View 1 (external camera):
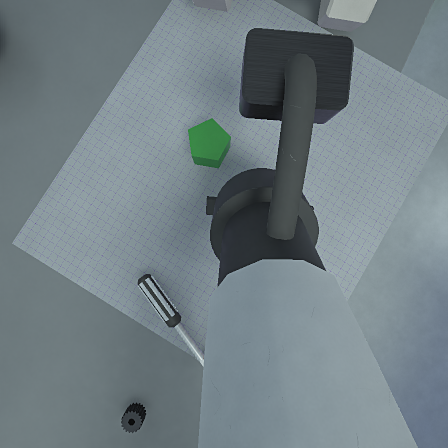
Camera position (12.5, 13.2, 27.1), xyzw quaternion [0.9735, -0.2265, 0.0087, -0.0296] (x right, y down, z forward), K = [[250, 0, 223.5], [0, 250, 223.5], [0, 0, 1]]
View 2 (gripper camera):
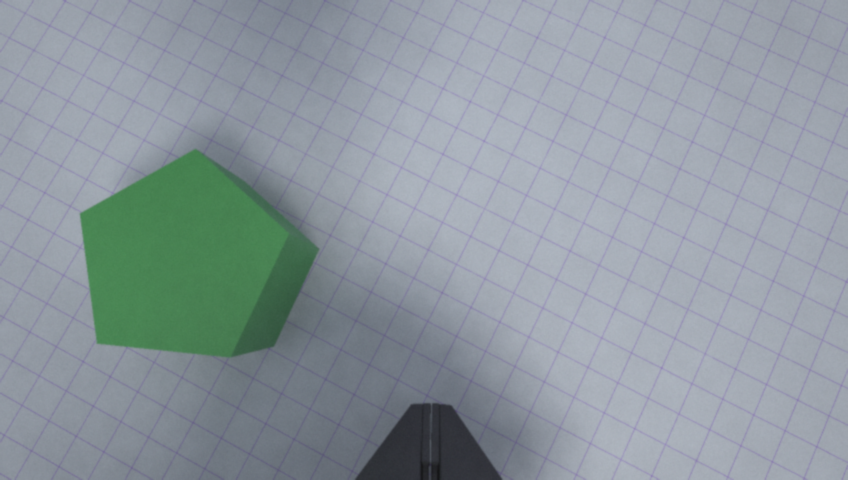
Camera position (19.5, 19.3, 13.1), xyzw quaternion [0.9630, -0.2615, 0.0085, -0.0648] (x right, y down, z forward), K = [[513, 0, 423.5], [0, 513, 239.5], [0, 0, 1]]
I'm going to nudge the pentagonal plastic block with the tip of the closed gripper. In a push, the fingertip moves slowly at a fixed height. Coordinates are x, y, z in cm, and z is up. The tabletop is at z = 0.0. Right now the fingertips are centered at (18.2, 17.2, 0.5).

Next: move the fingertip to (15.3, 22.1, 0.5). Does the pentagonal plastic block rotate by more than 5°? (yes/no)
yes

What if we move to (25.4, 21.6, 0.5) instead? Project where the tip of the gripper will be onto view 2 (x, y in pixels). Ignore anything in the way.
(586, 108)

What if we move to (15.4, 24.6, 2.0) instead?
(154, 190)

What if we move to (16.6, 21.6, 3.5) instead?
(238, 279)

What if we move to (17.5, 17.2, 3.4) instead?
(399, 464)
